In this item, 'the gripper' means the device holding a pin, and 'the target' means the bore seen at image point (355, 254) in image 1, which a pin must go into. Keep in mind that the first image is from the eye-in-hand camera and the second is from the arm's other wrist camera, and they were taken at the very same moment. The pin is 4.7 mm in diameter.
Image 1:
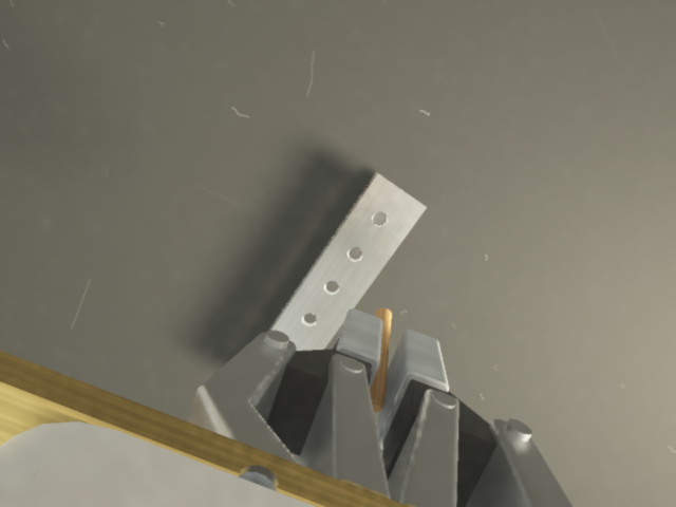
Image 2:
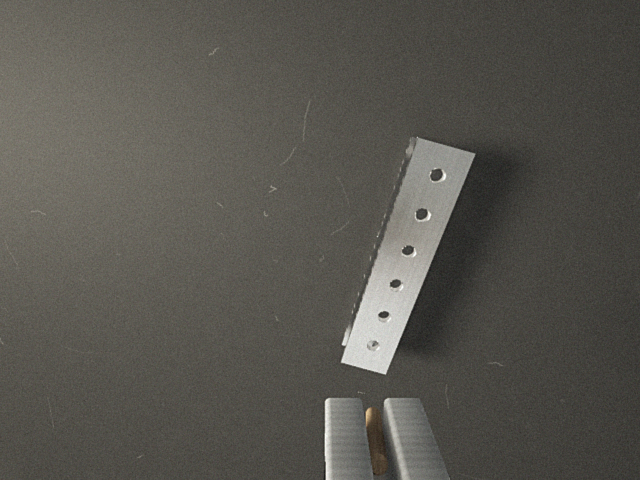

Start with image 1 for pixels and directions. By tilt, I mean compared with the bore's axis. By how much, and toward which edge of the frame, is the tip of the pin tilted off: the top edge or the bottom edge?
27° toward the top edge

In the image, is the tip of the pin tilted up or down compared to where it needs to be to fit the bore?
up

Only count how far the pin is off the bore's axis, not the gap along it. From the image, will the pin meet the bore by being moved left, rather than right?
Yes

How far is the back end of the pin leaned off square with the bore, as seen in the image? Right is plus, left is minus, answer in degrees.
-6°

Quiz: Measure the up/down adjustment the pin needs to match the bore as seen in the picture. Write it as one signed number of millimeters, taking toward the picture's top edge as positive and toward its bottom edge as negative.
+4.0 mm

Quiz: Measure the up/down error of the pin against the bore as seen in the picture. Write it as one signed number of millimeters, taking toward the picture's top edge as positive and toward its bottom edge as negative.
-4.0 mm
